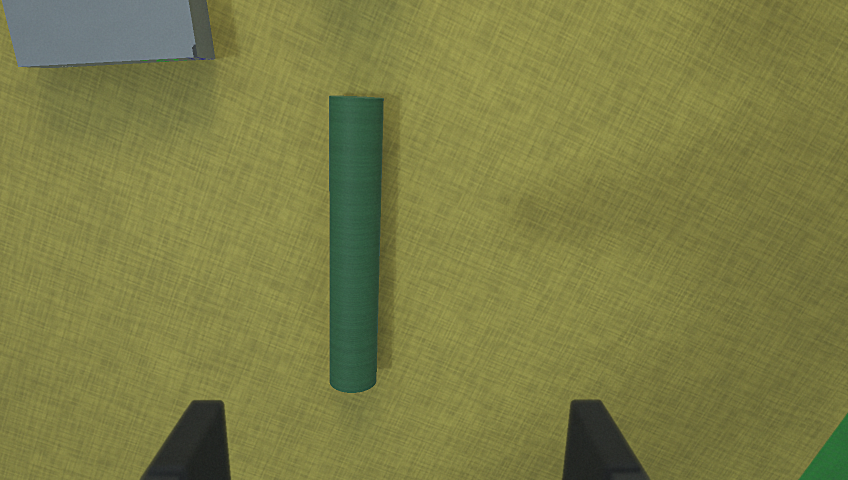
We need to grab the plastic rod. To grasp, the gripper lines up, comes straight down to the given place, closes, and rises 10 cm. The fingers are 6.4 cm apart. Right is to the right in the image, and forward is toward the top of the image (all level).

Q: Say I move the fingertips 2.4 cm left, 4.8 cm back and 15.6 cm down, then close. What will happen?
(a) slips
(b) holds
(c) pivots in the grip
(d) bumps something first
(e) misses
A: b

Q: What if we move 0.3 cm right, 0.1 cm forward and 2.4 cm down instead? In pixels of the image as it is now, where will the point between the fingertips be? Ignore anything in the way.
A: (411, 387)

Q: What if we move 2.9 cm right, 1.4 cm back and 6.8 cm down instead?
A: (492, 353)
